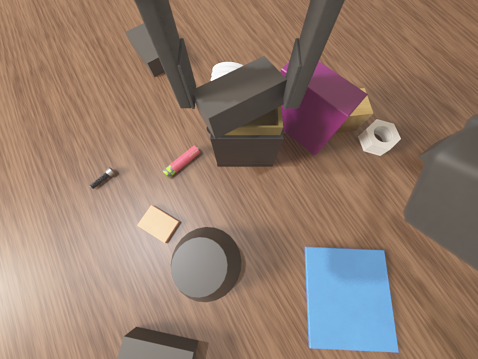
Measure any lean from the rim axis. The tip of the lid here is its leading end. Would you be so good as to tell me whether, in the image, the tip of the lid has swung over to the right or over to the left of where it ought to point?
It has swung 6° over to the right.

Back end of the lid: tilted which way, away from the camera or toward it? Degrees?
Away from the camera, 8°

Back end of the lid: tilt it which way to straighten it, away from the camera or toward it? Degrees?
Toward the camera, 8°

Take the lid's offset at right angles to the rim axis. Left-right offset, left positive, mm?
5 mm

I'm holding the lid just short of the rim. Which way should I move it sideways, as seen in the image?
Right.

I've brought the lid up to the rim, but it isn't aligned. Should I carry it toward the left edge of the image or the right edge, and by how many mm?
The right edge, 5 mm

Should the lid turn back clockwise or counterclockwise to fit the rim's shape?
clockwise

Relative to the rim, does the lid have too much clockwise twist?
No.

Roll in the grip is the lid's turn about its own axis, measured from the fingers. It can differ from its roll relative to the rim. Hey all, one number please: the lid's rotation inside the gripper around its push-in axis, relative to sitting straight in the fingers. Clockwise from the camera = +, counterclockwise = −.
-29°
